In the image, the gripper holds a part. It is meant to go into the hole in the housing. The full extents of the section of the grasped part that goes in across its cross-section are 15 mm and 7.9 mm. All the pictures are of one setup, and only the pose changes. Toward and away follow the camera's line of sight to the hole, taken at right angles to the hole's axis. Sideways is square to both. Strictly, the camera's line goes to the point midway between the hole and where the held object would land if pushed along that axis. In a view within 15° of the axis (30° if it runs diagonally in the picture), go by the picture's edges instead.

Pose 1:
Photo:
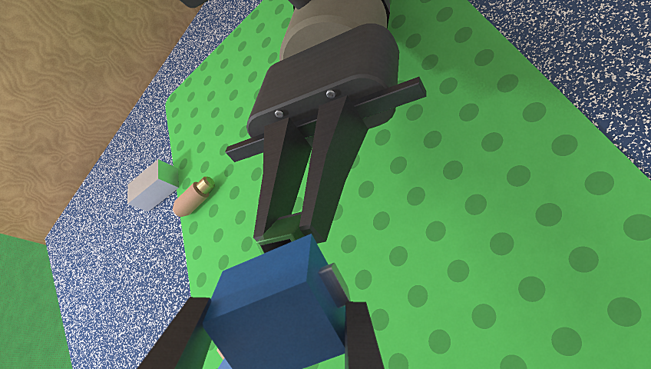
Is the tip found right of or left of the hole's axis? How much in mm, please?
4.1 mm right
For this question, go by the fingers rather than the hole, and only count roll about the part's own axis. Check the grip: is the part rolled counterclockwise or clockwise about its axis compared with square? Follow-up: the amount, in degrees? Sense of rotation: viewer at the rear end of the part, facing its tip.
26.7 degrees counterclockwise
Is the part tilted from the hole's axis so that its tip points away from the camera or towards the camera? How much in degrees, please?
13.0 degrees away
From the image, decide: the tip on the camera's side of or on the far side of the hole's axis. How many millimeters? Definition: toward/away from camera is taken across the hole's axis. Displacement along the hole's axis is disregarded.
21.7 mm to the camera's side
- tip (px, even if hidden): [290, 253]
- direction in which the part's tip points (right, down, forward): [0.02, -0.37, 0.93]
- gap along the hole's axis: 21.7 mm

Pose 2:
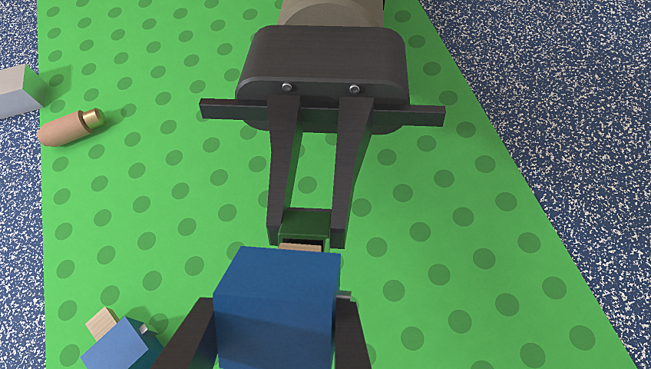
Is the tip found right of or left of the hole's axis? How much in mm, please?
0.5 mm left
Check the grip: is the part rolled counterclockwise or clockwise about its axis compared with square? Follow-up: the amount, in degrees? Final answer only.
0.0 degrees
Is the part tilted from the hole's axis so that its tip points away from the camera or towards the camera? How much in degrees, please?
0.7 degrees towards
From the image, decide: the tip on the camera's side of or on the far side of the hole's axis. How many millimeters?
2.2 mm to the camera's side
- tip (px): [301, 253]
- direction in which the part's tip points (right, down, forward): [0.12, -0.37, 0.92]
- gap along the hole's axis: 7.0 mm

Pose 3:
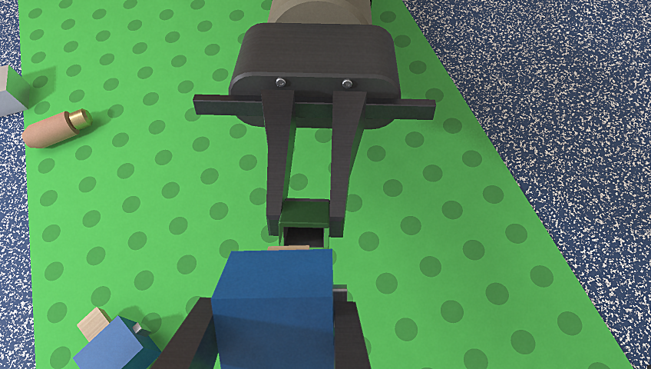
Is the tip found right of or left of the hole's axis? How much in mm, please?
4.2 mm left
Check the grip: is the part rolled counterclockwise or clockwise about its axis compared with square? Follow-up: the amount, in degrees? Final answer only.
2.9 degrees counterclockwise
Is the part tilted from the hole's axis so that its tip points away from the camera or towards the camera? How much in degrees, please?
0.6 degrees away
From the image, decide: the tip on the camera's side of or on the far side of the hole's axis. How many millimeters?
2.2 mm to the far side
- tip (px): [289, 254]
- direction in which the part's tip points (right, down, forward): [0.02, -0.35, 0.94]
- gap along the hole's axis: 11.2 mm

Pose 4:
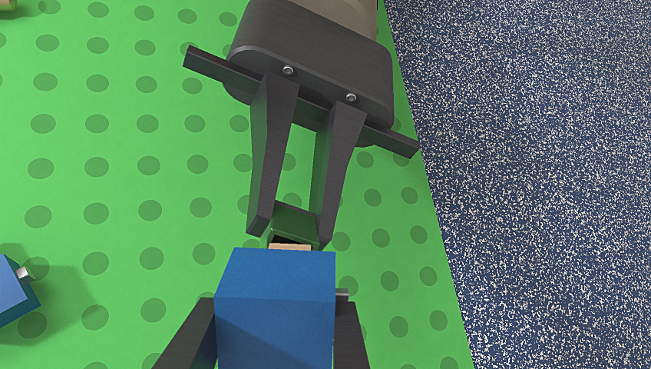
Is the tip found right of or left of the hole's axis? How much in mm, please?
0.0 mm
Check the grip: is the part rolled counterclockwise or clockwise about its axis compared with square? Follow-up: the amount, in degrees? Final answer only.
1.2 degrees clockwise
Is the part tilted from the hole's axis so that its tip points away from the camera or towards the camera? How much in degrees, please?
3.8 degrees away
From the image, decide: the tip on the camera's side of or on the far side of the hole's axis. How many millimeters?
0.1 mm to the camera's side
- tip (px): [290, 253]
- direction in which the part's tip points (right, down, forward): [0.02, -0.37, 0.93]
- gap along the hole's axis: 2.2 mm

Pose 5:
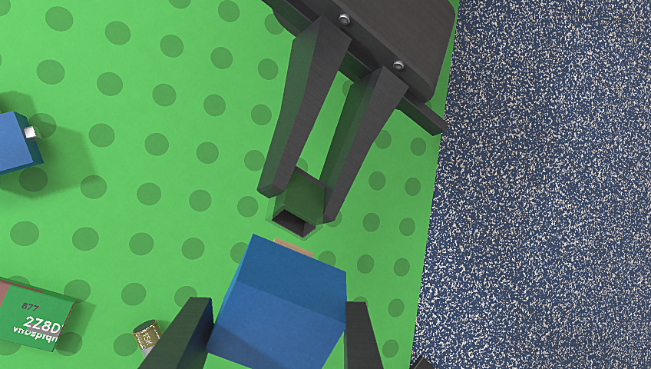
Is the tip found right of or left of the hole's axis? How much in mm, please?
0.0 mm
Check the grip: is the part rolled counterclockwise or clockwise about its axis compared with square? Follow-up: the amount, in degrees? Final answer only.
23.8 degrees clockwise
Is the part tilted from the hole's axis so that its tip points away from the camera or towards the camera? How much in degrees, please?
21.9 degrees away
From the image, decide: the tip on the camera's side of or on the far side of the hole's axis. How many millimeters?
0.0 mm
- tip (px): [290, 253]
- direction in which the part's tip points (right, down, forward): [0.02, -0.37, 0.93]
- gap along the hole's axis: 14.1 mm

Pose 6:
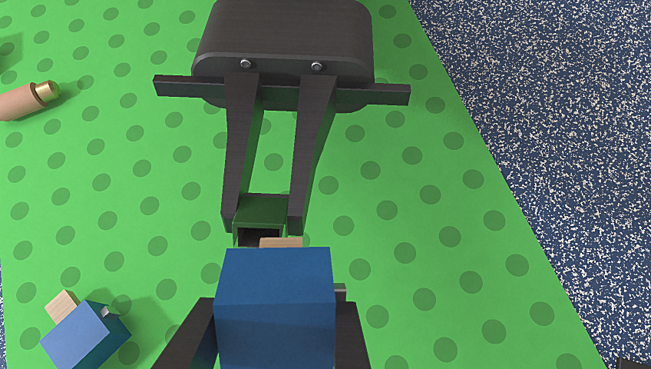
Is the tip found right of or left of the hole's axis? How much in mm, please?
8.9 mm right
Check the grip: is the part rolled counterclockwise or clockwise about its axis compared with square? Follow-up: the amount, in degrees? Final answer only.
0.0 degrees
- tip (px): [281, 246]
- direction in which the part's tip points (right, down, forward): [-0.05, -0.44, 0.89]
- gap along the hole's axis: 3.6 mm

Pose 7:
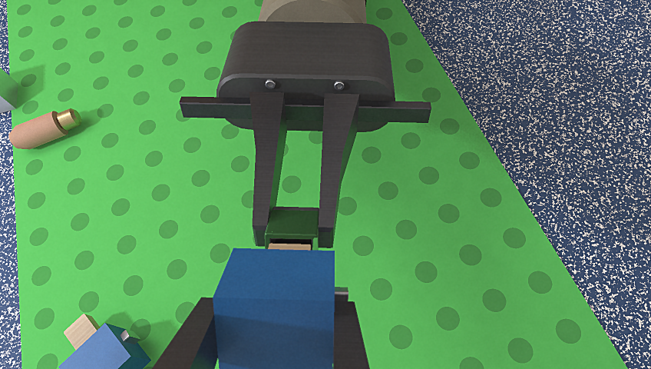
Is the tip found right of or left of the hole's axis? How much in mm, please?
0.0 mm
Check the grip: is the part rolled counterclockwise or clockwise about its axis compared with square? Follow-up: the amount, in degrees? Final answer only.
0.0 degrees
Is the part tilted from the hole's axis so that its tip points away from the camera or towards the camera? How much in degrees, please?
0.0 degrees
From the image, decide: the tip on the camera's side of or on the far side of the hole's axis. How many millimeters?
0.0 mm
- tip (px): [290, 253]
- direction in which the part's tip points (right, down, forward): [0.02, -0.37, 0.93]
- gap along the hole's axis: 2.9 mm

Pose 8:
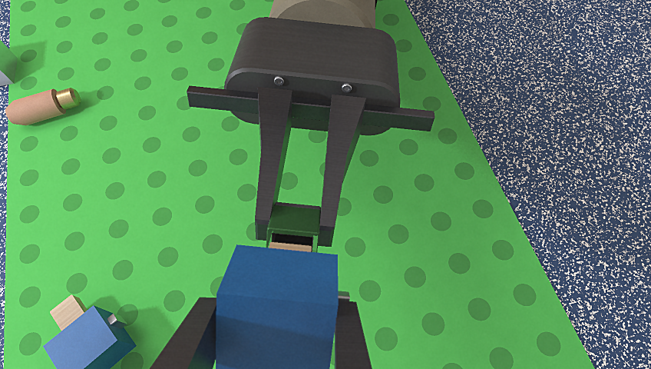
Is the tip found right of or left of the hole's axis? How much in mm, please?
0.1 mm left
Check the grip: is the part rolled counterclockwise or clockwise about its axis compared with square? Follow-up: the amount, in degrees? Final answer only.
4.7 degrees clockwise
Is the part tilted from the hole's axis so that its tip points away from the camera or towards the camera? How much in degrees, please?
0.0 degrees
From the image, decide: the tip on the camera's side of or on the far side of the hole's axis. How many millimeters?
0.1 mm to the camera's side
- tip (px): [290, 253]
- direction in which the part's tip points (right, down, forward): [0.02, -0.37, 0.93]
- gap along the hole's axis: 6.0 mm
